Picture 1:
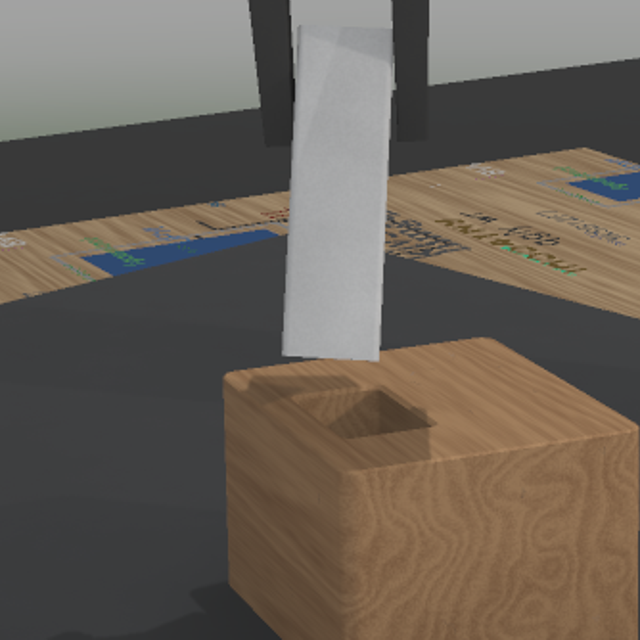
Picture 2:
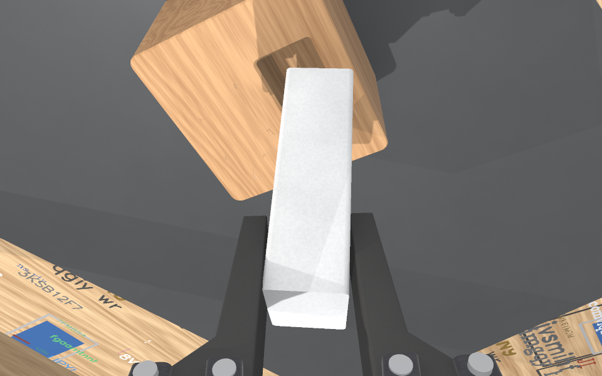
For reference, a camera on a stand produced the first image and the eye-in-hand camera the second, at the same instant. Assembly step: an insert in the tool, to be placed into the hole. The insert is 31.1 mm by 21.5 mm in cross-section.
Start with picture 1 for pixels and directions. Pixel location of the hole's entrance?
[362, 410]

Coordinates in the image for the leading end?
[331, 358]

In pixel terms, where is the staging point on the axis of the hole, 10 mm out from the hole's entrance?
[362, 368]

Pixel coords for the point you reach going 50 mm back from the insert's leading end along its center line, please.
[342, 139]

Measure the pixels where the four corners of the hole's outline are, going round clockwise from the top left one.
[293, 396], [378, 384], [435, 424], [346, 437]

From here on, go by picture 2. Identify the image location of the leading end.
[320, 100]

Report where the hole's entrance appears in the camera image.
[301, 86]

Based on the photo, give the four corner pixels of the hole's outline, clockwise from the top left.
[254, 63], [309, 38], [345, 109], [294, 129]

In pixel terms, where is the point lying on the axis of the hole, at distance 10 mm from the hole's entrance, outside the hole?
[300, 101]

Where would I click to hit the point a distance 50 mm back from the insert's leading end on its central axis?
[312, 230]

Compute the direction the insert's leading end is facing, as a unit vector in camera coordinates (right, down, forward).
[0.07, -0.85, 0.52]

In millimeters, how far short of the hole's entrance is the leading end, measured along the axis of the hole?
13 mm

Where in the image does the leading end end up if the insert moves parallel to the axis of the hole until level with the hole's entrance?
[320, 82]

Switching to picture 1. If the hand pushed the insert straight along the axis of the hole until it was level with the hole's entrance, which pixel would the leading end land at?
[332, 413]

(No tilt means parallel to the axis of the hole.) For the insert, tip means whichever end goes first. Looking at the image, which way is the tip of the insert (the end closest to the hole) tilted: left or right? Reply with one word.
left

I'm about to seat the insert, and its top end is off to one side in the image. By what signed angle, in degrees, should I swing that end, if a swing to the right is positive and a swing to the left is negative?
-3.8°

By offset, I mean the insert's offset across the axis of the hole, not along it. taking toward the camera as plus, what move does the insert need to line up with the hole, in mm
-2 mm

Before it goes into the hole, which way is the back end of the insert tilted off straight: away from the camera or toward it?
The back end is tilted 17.6° away from the camera.

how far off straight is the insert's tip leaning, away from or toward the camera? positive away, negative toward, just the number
-17.6°

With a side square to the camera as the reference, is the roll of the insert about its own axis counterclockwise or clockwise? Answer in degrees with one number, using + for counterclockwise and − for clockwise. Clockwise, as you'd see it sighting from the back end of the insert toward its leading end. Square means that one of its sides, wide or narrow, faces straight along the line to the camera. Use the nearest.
-1.1

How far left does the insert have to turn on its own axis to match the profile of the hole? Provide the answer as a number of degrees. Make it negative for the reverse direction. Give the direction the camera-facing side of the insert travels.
-24.3
